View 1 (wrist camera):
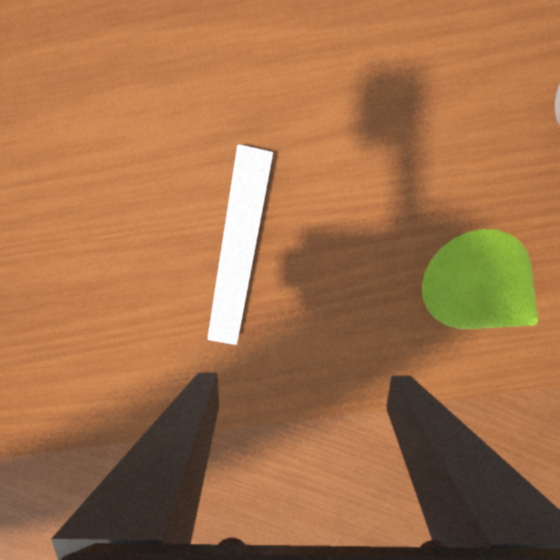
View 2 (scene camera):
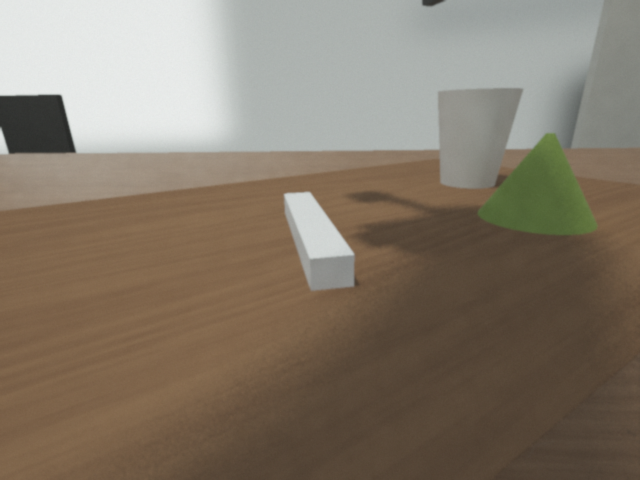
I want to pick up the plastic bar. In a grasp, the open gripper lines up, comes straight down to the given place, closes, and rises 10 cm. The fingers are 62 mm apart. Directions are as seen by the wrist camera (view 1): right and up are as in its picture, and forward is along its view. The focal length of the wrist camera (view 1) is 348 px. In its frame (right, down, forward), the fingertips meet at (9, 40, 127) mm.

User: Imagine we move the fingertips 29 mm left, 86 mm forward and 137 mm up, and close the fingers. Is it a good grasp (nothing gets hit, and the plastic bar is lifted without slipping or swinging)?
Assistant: No.

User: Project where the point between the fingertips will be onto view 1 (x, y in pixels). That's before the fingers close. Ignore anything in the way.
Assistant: (246, 121)

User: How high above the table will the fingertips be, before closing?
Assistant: 4 mm

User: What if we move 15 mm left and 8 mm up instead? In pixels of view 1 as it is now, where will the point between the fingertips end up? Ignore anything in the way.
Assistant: (262, 366)

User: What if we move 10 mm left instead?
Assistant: (276, 390)

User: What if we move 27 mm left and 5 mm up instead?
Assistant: (230, 376)

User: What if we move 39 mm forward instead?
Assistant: (298, 364)

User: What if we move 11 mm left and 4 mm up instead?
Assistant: (272, 380)

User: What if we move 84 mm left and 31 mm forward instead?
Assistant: (113, 368)

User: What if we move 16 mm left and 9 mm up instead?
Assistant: (260, 365)

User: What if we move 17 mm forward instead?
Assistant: (300, 376)
